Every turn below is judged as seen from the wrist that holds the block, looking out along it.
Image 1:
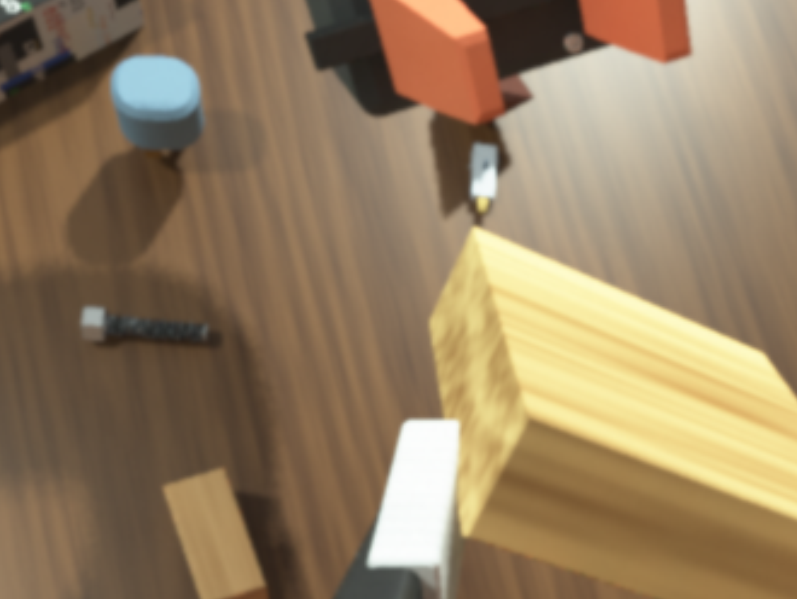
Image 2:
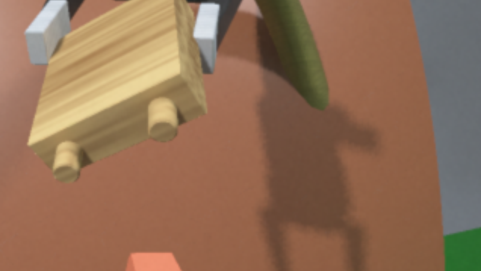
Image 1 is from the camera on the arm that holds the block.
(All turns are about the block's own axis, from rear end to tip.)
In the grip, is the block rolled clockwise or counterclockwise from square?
Clockwise

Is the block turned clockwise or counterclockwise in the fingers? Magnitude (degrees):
Clockwise, 27°
